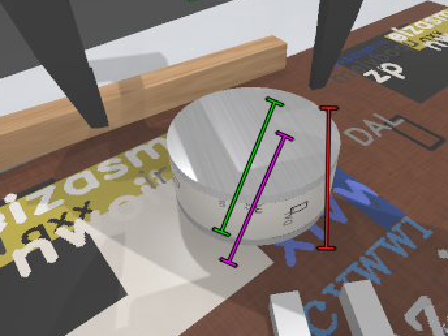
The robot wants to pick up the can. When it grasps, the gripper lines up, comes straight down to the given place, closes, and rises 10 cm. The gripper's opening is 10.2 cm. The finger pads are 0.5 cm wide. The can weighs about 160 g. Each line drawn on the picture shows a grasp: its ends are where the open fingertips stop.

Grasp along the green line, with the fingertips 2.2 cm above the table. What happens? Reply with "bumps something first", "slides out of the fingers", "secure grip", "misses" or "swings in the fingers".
secure grip
